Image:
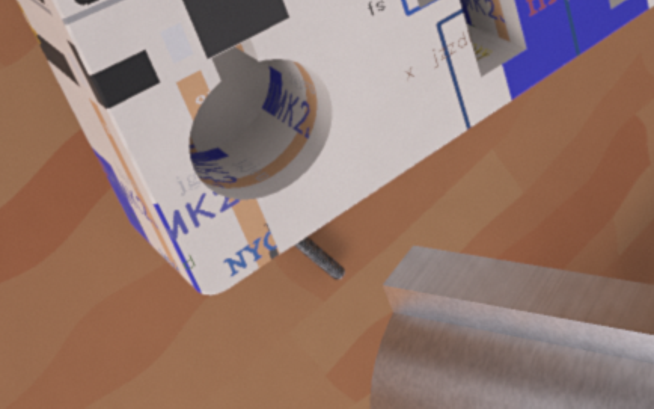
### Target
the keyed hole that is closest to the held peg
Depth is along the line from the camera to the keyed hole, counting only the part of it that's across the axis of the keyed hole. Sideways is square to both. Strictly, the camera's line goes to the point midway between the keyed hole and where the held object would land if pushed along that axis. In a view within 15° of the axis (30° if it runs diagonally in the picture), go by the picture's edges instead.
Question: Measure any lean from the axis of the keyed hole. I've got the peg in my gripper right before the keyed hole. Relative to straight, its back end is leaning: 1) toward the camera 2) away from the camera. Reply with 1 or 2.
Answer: 2
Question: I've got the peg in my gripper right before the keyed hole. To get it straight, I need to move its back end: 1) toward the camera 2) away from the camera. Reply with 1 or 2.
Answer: 1
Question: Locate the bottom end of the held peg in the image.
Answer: [435, 360]
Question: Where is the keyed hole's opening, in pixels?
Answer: [264, 129]
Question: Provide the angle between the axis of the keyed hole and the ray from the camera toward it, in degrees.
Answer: 33°
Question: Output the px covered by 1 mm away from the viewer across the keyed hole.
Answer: 3.9
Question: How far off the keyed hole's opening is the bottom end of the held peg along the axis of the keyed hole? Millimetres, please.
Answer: 81.0 mm
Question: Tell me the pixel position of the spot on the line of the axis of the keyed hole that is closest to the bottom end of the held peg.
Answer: [487, 281]
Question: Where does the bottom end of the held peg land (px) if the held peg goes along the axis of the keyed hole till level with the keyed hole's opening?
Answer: [219, 184]
